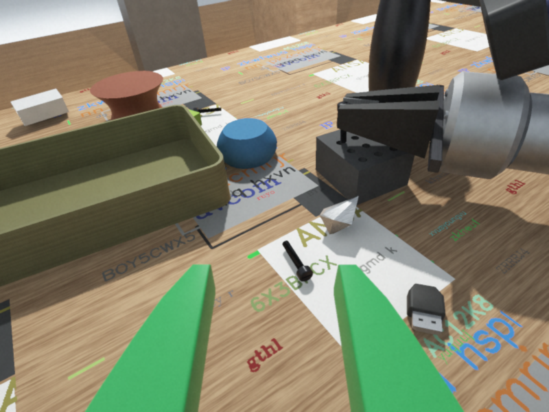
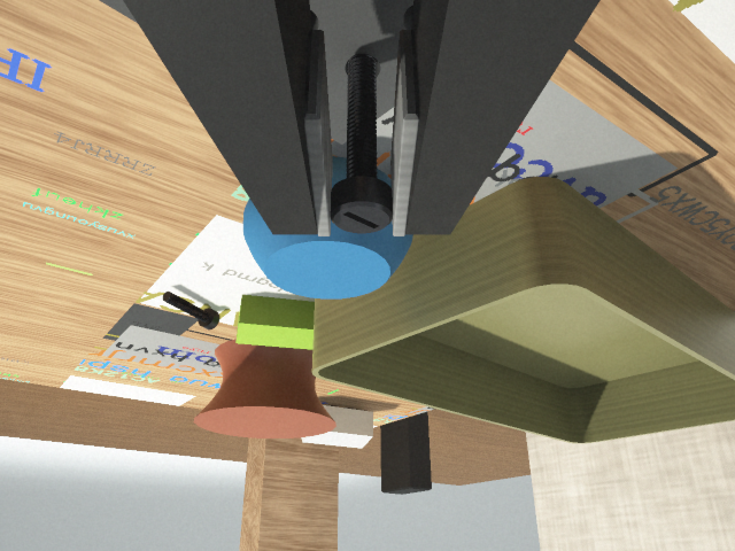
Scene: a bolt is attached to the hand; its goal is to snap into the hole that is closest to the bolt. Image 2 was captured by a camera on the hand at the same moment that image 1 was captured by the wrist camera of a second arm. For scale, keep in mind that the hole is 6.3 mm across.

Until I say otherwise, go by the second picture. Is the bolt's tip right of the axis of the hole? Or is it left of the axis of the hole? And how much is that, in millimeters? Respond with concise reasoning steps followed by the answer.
Tip at (362, 63), hole at (362, 68)
Gap along the axis ≈ 1.2 mm
Pushed straight in, it lands at (362, 58)
Its miss has a component of 0.9 px left
Scale that way ≈ 5.71 px/mm
Offset = 0.9 / 5.71 = 0.2 mm
Answer: 0.2 mm left

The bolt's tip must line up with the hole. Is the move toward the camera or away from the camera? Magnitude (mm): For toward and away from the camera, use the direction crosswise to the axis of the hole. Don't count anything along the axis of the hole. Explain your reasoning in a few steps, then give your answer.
The second picture: tip at (362, 63), hole at (362, 68)
The first picture: tip at (343, 141), hole at (340, 142)
Let g be the gap along the axis, d the offset away from the second picture's camera, and s the offset to the right in the second picture
s ≈ -0.1 mm
In the second picture it looks -0.9 mm out along the axis: 0.69 g + 0.73 d = -0.9
In the first picture it looks 2.4 mm across the axis (right is positive): -0.98 d - 0.18 s = 2.4
Solving: g = 1.3 mm, d = -2.4 mm
Answer: 2.4 mm away
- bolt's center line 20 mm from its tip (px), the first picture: (343, 117)
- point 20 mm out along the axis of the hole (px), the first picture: (341, 119)
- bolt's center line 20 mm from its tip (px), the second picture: (361, 160)
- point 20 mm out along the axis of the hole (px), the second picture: (363, 159)
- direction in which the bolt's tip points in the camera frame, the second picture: [0.00, -0.92, 0.39]
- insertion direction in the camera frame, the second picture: [0.00, -0.89, 0.45]
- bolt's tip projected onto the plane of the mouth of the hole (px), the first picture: (343, 143)

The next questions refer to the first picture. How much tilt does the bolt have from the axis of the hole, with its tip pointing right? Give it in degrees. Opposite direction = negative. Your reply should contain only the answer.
3

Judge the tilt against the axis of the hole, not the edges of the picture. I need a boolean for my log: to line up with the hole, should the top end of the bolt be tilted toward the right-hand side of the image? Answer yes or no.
yes
